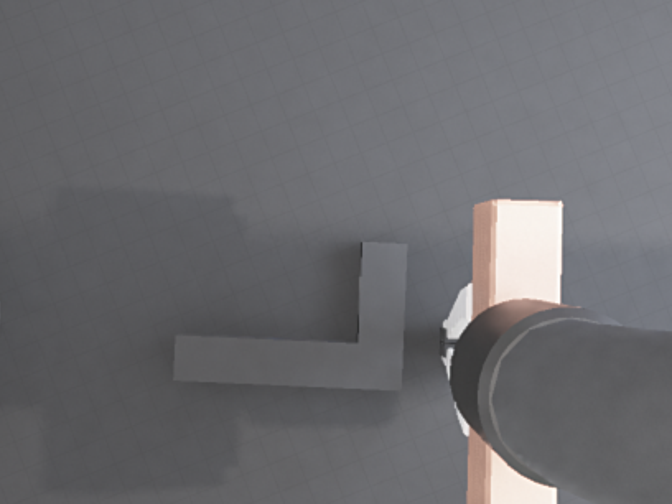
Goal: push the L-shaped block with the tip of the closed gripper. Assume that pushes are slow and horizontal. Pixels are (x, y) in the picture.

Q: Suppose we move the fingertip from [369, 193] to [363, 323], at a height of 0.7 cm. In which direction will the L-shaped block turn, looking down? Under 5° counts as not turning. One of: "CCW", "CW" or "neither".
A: CW

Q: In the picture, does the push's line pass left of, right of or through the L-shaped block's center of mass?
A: Right of it

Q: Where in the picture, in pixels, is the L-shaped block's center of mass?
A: [317, 340]
